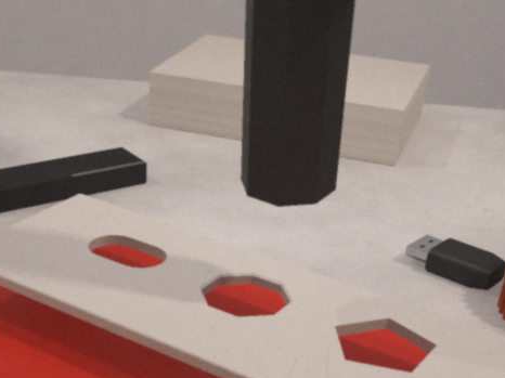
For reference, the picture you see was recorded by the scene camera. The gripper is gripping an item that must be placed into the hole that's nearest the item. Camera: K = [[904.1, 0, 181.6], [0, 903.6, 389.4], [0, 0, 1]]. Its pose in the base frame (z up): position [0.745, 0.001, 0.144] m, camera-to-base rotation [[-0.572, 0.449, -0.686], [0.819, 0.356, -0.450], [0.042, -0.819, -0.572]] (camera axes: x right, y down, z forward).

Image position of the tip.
(287, 184)
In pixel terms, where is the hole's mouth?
(245, 293)
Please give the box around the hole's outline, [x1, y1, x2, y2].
[202, 273, 289, 315]
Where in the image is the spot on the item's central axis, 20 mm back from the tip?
(292, 107)
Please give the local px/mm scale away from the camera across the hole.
1.7
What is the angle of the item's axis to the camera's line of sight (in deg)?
63
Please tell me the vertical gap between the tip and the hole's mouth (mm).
34.1
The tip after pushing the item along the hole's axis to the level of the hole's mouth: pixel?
(274, 301)
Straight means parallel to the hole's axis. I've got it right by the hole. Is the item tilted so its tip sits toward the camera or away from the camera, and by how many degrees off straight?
Tip away from the camera, 5°
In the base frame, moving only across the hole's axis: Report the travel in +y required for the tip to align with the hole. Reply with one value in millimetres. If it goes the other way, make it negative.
-8.5
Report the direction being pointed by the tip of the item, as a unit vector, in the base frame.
[-0.10, 0.00, -0.99]
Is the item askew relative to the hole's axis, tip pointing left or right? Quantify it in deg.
3° right
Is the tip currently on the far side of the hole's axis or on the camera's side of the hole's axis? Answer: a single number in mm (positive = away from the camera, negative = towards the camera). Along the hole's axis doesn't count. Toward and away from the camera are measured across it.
-3.1
